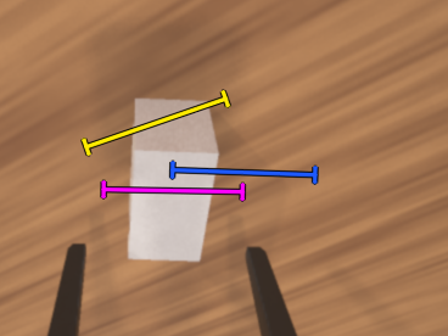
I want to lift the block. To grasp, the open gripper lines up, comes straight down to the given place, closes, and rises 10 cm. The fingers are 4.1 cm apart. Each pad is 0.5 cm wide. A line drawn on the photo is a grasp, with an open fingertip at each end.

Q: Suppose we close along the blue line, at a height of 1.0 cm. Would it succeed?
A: No.
